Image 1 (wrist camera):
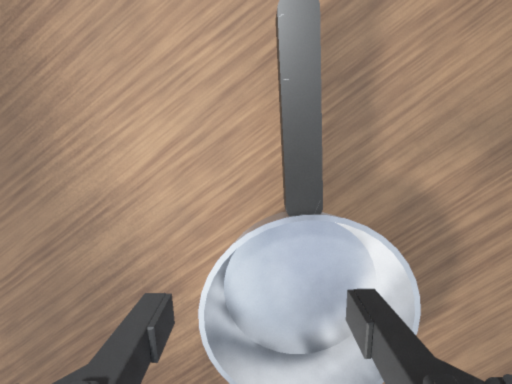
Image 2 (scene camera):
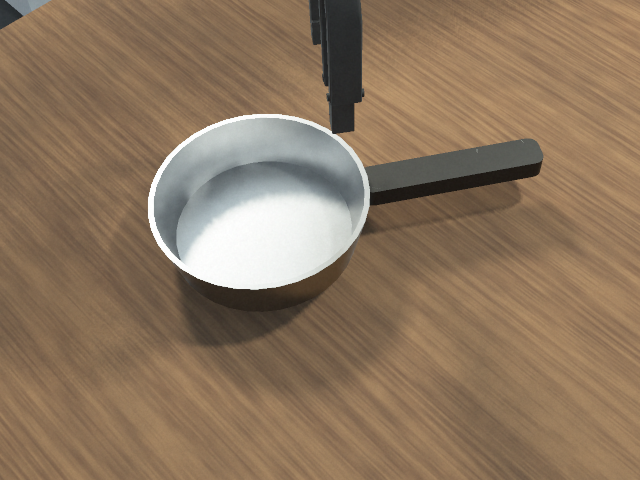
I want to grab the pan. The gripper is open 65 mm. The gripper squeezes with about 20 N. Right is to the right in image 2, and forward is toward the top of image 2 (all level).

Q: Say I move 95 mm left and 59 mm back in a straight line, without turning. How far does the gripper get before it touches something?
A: All the way
